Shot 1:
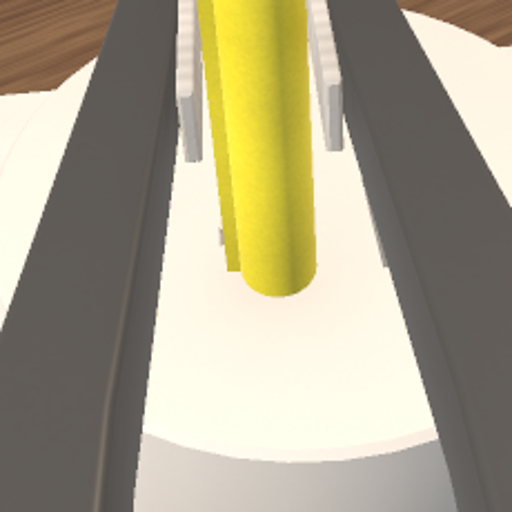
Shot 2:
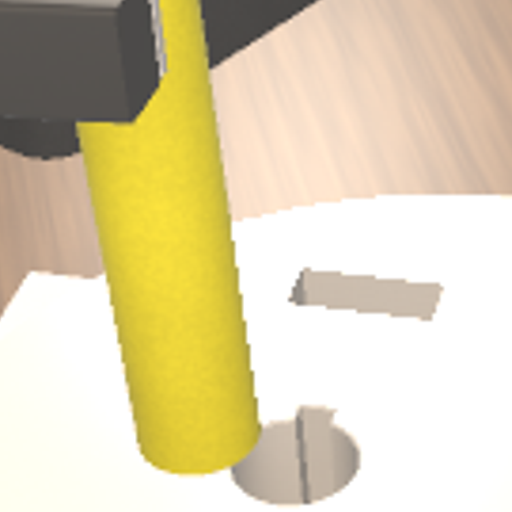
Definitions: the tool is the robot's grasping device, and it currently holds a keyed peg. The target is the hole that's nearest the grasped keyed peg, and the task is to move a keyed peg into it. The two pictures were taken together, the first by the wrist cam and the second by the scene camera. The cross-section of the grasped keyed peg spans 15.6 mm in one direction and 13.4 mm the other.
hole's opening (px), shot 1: (269, 231)
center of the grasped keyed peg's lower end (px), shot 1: (278, 267)
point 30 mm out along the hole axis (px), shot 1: (259, 106)
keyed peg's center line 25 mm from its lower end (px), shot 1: (271, 165)
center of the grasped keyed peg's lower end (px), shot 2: (200, 438)
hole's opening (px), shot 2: (295, 460)
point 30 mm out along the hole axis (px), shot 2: (273, 233)
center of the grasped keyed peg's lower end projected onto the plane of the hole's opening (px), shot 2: (202, 452)
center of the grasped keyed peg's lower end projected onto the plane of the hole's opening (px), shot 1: (279, 275)
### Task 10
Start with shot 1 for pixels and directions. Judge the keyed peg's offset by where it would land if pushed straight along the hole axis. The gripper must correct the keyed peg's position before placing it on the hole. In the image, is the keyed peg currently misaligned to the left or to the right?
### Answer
To the right
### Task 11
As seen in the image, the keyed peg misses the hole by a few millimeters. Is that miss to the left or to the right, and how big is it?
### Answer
To the right, 1.2 mm
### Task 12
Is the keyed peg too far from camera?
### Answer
No
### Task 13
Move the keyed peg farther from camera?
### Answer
Yes
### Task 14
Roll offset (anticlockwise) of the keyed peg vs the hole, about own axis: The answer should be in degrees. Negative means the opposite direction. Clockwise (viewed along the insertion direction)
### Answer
-9
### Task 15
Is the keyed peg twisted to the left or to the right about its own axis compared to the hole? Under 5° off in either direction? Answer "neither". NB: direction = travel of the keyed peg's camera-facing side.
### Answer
left
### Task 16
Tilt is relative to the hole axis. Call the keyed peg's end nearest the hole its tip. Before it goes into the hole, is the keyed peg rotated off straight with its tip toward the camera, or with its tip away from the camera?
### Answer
It's rotated with its tip away from the camera.
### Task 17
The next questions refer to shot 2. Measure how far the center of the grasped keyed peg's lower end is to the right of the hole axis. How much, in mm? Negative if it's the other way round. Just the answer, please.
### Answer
-9.9
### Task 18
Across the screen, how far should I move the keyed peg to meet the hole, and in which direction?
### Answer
9.9 mm to the right
